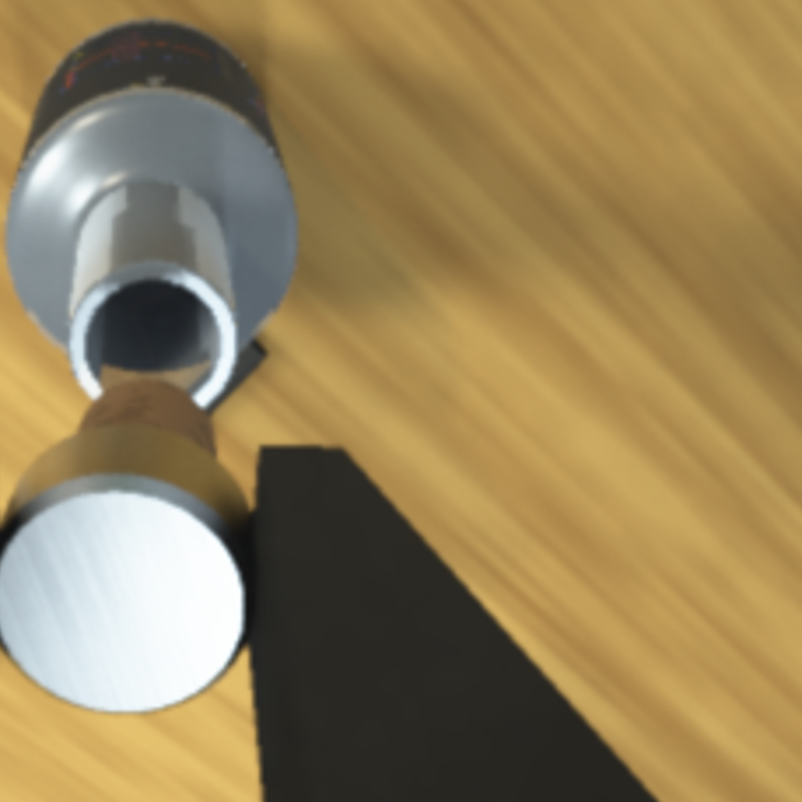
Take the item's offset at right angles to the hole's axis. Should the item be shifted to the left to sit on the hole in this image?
No
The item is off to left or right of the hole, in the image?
Left
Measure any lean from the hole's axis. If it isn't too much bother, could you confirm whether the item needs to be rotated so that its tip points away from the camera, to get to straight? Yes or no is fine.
No
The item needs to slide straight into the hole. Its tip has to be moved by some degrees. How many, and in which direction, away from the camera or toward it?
4 degrees, toward the camera.
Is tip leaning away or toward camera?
away
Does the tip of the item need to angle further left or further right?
Further left
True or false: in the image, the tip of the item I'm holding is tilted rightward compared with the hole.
True
